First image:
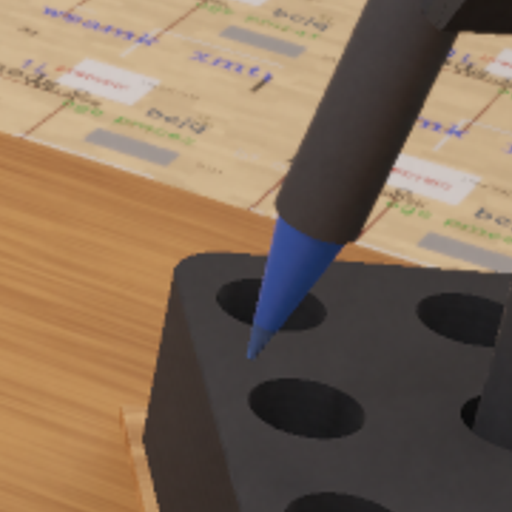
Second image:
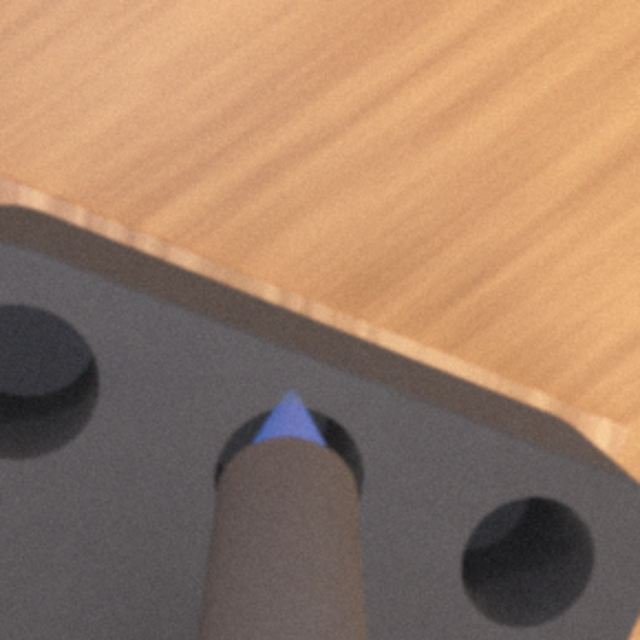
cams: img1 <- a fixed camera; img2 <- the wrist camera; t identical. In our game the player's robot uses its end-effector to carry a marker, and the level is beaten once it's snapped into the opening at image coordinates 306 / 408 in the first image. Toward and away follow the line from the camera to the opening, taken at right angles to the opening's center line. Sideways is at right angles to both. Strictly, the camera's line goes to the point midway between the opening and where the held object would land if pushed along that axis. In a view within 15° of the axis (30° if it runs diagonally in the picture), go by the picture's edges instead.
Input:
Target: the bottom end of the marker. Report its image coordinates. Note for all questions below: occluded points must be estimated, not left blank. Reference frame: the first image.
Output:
[250, 357]

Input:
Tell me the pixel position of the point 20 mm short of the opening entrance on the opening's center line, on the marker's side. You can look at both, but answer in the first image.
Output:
[327, 315]

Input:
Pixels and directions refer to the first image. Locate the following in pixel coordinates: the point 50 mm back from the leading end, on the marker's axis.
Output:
[360, 126]

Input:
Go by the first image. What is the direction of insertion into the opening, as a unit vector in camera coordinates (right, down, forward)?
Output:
[-0.08, 0.84, 0.54]

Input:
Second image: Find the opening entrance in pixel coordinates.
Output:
[290, 479]

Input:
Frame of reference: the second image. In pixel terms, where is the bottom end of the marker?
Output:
[290, 396]

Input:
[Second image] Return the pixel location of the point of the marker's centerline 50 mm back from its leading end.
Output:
[284, 582]

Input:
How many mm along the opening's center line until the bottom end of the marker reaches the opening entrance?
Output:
14.5 mm

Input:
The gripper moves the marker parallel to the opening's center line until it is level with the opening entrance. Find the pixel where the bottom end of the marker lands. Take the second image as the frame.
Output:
[277, 371]

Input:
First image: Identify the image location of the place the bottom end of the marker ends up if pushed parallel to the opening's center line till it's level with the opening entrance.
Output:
[236, 424]

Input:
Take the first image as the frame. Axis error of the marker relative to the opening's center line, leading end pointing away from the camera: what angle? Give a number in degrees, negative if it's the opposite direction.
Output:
1

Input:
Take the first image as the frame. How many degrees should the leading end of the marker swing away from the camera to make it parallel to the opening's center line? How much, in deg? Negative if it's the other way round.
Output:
-1

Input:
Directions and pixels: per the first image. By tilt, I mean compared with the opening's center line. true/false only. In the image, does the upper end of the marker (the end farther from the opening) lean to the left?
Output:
false

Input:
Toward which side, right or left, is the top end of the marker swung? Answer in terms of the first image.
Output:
right

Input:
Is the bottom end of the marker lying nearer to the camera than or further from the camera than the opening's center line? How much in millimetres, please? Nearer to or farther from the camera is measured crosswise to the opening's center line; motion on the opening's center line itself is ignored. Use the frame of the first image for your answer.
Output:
nearer, 11.6 mm

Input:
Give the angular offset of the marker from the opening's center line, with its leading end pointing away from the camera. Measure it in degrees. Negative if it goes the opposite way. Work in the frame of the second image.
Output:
-5

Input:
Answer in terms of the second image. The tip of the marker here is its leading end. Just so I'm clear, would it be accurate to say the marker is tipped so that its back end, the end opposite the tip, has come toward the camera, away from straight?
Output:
No
